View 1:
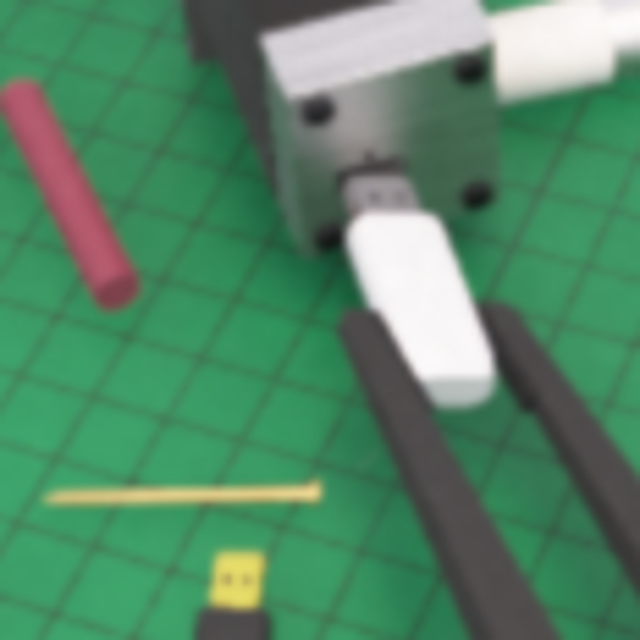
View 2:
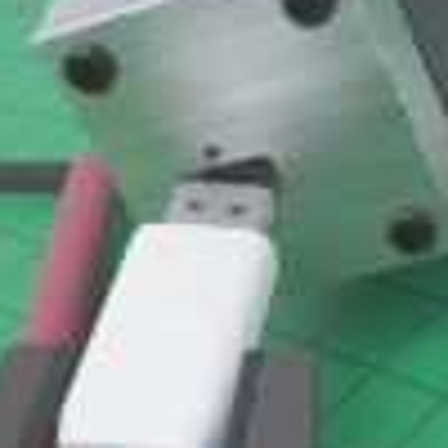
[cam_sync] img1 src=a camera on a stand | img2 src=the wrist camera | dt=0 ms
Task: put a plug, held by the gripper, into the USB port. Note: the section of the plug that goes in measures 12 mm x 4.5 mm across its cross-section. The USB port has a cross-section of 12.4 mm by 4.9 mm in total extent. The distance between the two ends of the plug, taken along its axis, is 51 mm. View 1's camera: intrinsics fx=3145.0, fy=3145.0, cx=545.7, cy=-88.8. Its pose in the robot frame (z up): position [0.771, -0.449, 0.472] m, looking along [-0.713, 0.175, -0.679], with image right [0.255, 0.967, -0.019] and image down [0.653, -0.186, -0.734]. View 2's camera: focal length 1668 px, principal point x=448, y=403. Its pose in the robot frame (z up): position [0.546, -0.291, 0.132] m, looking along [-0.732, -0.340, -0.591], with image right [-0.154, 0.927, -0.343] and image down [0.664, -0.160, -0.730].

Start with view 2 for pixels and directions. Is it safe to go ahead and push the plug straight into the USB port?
No. Turn the plug 22° counterclockwise, as seen from its back end. Then push it straight in.
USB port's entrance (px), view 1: x=370, y=173
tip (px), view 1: x=375, y=184
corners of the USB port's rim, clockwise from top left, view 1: x=338, y=173, x=401, y=156, x=402, y=173, x=339, y=191
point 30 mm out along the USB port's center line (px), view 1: x=420, y=288
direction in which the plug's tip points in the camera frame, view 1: [-0.30, -0.65, 0.70]
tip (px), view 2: x=226, y=197
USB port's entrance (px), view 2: x=229, y=184
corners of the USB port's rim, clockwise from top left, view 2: x=178, y=181, x=265, y=156, x=280, y=187, x=195, y=211
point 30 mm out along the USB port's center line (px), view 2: x=186, y=326
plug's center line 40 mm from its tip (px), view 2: x=153, y=404
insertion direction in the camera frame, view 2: [0.07, -0.65, 0.76]
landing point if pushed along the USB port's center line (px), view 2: x=229, y=185
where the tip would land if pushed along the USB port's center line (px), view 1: x=370, y=174
